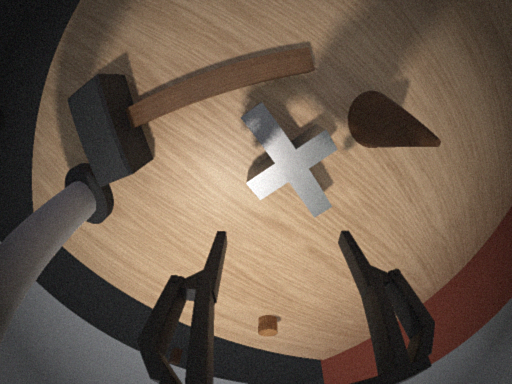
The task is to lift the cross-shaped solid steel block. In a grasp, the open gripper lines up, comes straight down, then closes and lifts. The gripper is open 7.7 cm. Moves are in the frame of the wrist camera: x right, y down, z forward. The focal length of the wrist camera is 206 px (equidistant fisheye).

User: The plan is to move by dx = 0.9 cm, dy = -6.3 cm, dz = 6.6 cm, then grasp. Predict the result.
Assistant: It's held firmly, and lifts cleanly.
